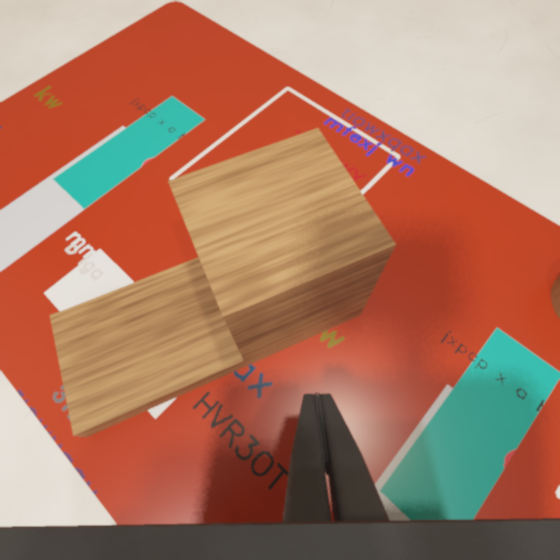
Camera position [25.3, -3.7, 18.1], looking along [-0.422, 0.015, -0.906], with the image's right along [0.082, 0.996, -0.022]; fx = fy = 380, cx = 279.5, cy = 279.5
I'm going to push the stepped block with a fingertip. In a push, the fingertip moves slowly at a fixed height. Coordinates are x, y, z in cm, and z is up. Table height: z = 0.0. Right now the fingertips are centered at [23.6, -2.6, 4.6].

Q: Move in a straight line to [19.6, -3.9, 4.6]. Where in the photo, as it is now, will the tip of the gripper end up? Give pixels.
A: [272, 295]

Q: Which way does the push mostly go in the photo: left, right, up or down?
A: up

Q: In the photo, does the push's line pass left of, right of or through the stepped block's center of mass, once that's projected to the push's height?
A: Through it

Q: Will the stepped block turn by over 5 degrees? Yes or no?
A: No

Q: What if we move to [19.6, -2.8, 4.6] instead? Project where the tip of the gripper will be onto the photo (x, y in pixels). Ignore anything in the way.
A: [299, 292]

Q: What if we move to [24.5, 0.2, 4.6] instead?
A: [404, 419]

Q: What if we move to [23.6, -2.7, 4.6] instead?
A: [314, 399]

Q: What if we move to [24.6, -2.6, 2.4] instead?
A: [316, 433]

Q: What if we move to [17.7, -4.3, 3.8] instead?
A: [258, 261]

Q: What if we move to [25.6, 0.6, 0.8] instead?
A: [395, 455]
